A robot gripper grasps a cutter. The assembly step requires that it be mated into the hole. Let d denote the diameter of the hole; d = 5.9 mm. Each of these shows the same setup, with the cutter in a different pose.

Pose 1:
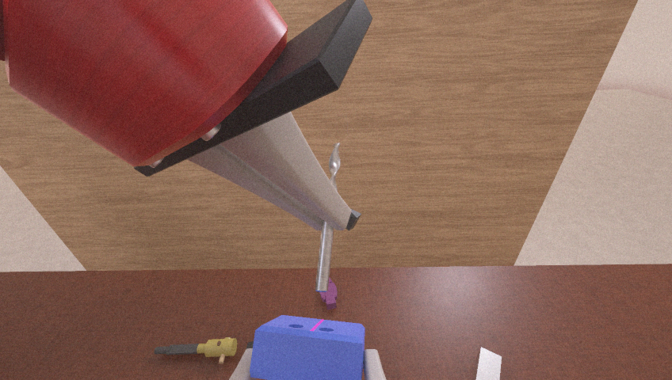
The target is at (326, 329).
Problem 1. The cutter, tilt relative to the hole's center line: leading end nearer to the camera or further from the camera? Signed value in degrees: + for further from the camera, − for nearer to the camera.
3
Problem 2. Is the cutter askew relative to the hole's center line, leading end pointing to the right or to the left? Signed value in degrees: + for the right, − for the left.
-1
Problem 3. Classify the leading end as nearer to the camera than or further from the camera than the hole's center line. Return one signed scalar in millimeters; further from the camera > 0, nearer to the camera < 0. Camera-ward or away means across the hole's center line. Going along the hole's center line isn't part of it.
-3.1
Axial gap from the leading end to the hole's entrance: 13.9 mm

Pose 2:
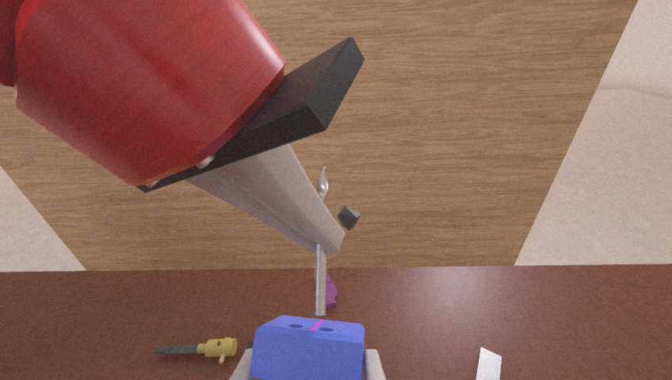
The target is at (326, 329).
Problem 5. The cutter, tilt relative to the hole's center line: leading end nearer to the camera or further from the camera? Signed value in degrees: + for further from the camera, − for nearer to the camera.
-3
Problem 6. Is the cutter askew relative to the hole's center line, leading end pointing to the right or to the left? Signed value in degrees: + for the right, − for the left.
4
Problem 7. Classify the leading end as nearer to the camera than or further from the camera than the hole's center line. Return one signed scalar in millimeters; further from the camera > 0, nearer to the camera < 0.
-2.7
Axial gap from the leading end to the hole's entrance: 5.1 mm

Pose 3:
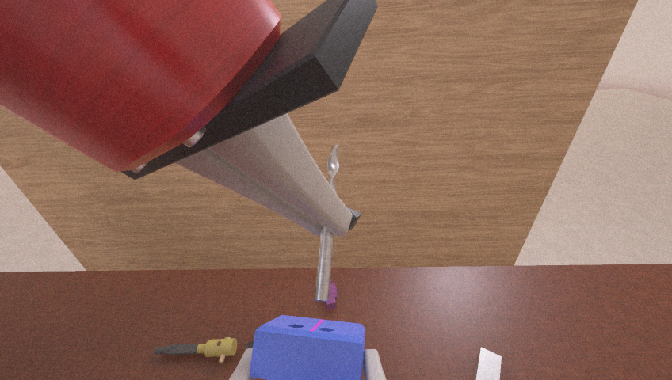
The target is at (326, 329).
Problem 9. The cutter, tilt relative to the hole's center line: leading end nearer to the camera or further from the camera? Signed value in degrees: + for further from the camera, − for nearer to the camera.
-2
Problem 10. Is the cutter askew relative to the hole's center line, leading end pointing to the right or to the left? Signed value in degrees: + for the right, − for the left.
0
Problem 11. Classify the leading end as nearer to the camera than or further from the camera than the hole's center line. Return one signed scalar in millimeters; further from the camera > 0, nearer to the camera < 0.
-10.8
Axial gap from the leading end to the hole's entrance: 11.4 mm

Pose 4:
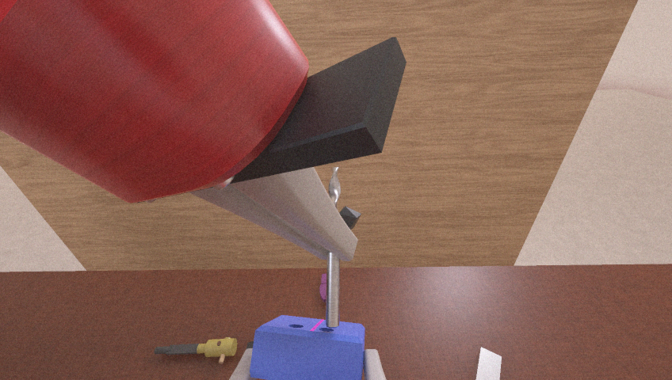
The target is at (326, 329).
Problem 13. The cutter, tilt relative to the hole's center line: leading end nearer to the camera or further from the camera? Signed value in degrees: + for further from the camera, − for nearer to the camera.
5
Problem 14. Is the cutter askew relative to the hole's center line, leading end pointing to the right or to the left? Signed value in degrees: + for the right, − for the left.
4
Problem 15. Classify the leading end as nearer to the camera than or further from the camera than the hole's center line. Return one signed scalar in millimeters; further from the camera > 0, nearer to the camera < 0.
-4.1
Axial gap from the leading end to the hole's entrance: 2.1 mm
